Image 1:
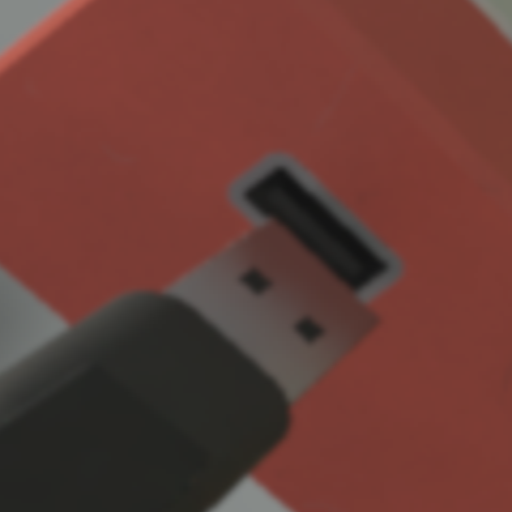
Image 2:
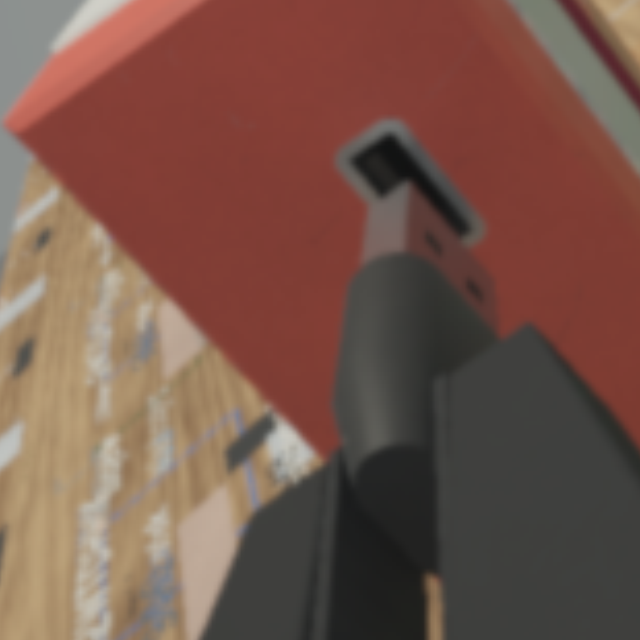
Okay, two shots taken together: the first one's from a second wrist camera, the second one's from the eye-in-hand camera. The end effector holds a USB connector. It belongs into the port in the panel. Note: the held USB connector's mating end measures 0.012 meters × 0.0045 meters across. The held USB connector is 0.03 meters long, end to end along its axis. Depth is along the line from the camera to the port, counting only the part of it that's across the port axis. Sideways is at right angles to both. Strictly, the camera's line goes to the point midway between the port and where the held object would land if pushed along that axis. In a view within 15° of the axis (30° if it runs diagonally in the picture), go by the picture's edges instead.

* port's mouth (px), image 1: [317, 231]
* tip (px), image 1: [310, 283]
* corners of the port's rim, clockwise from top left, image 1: [240, 194], [281, 163], [392, 267], [351, 297]
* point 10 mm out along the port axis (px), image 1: [236, 298]
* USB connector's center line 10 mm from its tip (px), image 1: [221, 354]
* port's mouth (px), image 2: [411, 195]
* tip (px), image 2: [432, 245]
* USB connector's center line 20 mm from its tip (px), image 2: [430, 401]
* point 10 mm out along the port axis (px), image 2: [411, 260]
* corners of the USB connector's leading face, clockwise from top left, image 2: [365, 209], [408, 178], [496, 280], [454, 309]
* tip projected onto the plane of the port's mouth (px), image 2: [431, 217]
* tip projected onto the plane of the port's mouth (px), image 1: [342, 254]
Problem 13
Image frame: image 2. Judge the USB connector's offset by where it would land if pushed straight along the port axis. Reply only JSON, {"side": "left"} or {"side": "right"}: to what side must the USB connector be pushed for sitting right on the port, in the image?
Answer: {"side": "left"}
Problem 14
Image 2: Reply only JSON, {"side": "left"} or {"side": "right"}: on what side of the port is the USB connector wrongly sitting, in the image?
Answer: {"side": "right"}
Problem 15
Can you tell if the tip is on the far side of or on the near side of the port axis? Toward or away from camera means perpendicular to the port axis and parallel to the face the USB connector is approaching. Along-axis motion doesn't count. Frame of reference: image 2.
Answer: far side
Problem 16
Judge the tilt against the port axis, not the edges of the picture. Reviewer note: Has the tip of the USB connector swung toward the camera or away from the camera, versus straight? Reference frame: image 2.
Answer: The tip has swung 2.1° away from the camera.
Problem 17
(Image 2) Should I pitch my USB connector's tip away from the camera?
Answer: No.
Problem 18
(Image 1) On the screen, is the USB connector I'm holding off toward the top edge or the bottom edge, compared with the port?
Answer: bottom
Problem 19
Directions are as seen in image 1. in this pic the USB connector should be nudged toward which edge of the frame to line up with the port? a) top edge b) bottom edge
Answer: a
